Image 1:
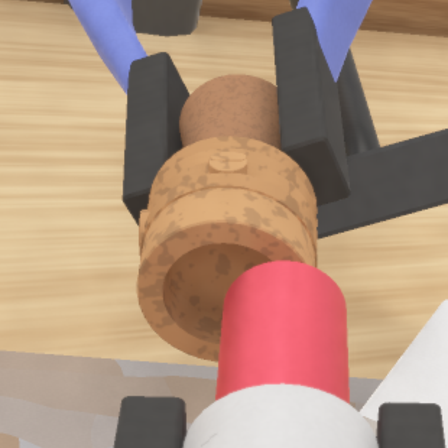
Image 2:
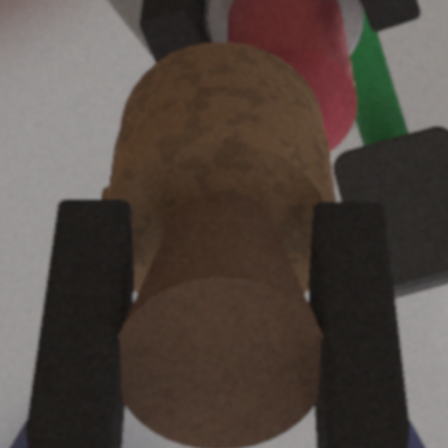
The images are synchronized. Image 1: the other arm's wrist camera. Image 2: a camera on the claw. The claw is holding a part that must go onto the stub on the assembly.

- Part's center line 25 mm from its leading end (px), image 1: (233, 207)
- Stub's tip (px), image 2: (292, 113)
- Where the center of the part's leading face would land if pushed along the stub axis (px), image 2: (222, 113)
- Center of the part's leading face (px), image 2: (222, 133)
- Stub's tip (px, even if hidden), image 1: (285, 303)
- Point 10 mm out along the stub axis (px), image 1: (286, 264)
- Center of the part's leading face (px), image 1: (226, 295)
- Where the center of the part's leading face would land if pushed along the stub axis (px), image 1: (224, 319)
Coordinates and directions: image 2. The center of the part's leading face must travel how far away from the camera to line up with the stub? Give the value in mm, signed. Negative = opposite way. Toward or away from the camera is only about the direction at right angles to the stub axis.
0.4
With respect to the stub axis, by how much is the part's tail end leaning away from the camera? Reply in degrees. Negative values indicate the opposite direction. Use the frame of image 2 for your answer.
0
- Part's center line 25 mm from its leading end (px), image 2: (221, 232)
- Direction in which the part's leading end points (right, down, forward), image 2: [-0.06, -0.50, 0.86]
